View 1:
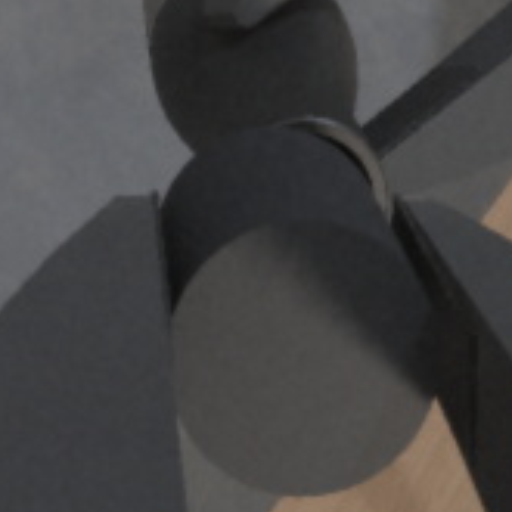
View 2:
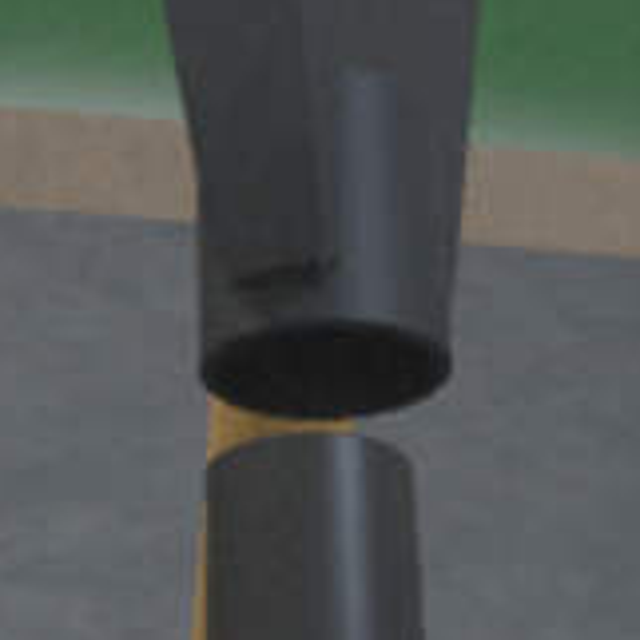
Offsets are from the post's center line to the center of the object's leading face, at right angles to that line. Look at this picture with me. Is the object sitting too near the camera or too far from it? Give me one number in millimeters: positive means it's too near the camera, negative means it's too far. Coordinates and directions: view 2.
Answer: -5.0 mm

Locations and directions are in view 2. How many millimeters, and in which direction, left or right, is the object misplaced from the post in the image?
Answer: 1.8 mm, right

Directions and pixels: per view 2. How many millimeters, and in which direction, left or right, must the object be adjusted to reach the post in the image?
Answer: 1.8 mm, left
